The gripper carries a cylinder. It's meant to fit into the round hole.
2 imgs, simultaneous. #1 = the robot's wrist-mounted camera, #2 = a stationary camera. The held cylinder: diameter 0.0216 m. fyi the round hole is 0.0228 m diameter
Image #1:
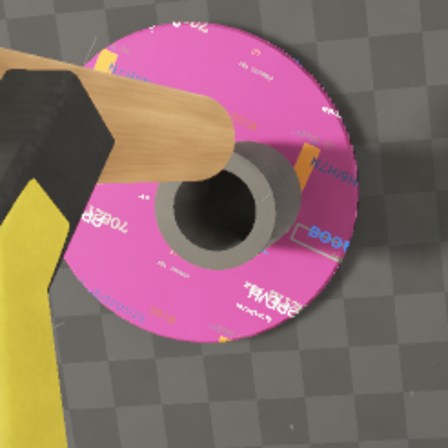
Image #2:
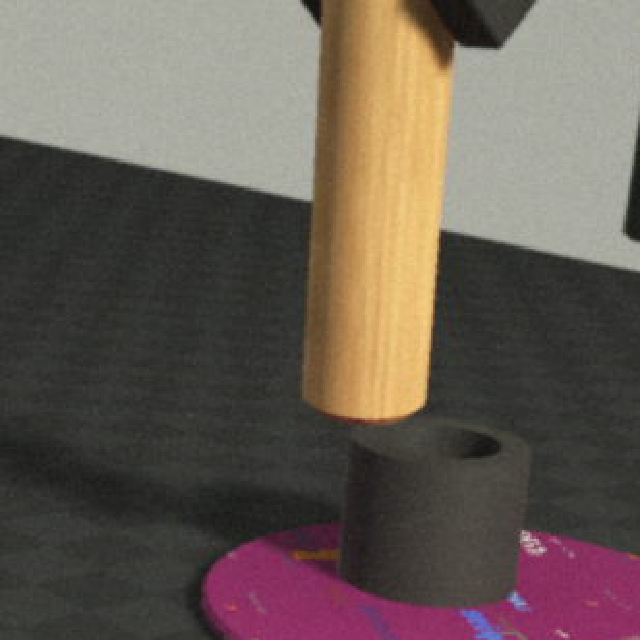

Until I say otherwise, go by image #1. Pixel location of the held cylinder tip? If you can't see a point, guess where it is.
[198, 138]
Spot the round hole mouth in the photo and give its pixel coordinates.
[214, 209]
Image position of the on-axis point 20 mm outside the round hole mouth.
[181, 225]
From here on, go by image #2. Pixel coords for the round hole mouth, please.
[440, 440]
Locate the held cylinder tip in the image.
[362, 405]
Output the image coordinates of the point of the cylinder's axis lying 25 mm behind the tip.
[371, 270]
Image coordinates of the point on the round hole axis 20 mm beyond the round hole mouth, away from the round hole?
[452, 334]
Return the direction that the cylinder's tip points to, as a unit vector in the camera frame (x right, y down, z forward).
[-0.01, 0.90, 0.44]
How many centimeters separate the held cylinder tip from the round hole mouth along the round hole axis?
0.87 cm
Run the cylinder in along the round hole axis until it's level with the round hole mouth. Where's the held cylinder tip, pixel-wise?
[358, 452]
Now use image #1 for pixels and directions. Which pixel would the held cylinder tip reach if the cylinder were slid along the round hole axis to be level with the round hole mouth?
[212, 135]
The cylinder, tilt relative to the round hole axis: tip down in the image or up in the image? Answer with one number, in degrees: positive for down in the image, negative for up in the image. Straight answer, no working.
+8.1
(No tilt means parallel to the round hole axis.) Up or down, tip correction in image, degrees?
Up 8.1°
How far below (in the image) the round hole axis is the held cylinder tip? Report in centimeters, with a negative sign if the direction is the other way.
-1.90
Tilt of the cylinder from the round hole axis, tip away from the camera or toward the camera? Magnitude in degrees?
Toward, 2.7°
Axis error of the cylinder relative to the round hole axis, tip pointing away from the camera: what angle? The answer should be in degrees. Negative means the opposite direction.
-2.7
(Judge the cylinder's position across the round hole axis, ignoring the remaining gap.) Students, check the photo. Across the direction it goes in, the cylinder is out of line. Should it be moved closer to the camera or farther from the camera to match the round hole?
Farther
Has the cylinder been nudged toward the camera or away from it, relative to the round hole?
Toward it
